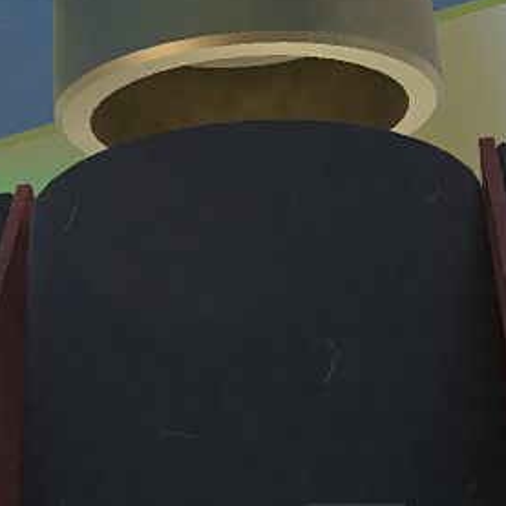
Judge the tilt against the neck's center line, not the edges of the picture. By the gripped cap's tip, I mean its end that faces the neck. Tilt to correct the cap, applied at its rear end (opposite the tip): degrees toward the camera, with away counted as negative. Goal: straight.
-5°
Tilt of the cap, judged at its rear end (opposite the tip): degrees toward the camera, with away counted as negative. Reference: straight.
5°
